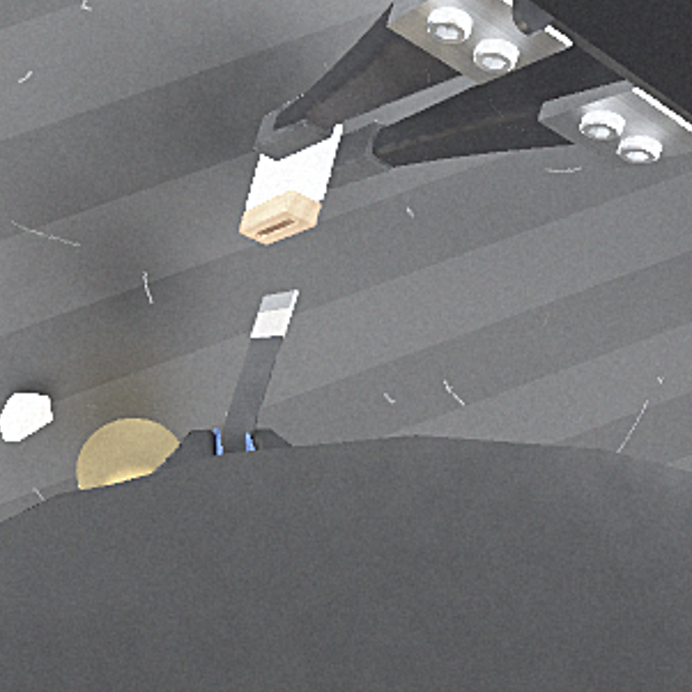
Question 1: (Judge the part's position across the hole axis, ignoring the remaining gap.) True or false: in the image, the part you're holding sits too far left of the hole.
False
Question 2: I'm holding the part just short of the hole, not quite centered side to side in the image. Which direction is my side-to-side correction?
Leftward.
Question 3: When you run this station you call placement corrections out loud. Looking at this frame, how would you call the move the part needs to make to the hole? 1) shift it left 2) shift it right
1
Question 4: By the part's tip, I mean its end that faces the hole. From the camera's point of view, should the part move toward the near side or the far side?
Toward the far side.
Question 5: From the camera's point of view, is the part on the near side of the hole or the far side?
The near side.
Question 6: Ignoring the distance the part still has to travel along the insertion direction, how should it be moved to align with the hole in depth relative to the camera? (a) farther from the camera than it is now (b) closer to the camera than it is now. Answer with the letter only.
a
